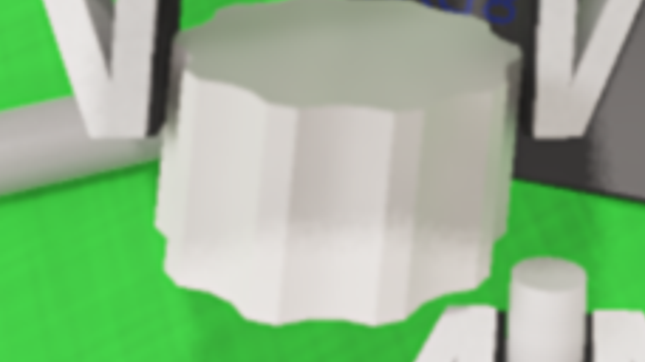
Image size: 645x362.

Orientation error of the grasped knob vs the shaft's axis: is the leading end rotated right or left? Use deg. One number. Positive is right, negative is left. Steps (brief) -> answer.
Leading end at (335, 222)
10 mm back along its center line: (345, 118)
If it were straight, that would be at (342, 114)
The difference has a component of 4.0 px right
At about 10.5 px/mm, that's 4.0 / 10.5 = 0.4 mm
Its tail end leans asin(0.4 / 10) = 2° that way, so its leading end points left
Final answer: -2
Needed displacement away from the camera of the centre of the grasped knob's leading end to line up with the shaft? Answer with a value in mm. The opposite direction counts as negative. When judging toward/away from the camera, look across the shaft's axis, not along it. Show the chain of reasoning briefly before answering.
Leading end at (335, 222), shaft at (549, 274)
Gap along the axis ≈ 1.8 mm
Pushed straight on, it lands at (334, 242)
Its miss has a component of 26.9 px away from the camera
Scale that way ≈ 4.82 px/mm
Offset = 26.9 / 4.82 = 5.6 mm
Final answer: -5.6
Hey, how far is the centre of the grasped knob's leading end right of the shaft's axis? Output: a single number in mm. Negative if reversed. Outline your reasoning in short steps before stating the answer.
Leading end at (335, 222), shaft at (549, 274)
Gap along the axis ≈ 1.8 mm
Pushed straight on, it lands at (334, 242)
Its miss has a component of 216.1 px left
Scale that way ≈ 10.76 px/mm
Offset = 216.1 / 10.76 = 20.1 mm
Final answer: -20.1
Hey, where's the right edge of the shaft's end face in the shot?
(586, 275)
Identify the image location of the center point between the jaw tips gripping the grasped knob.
(346, 123)
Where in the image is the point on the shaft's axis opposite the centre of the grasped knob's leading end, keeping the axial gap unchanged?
(550, 253)
